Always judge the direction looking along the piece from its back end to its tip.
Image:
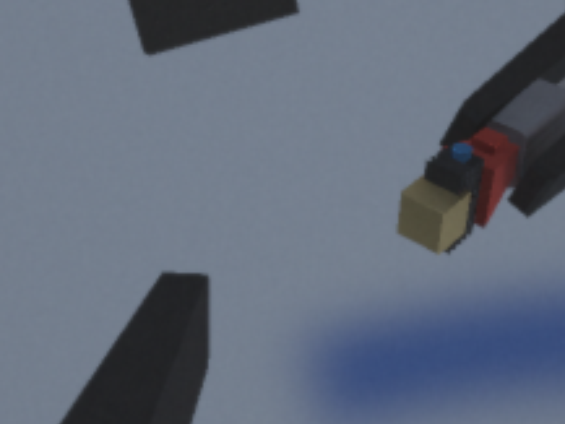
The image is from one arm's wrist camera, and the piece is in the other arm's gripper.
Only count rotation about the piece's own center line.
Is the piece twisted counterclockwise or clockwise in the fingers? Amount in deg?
Clockwise, 19 degrees
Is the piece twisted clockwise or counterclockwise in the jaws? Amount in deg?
Clockwise, 19 degrees
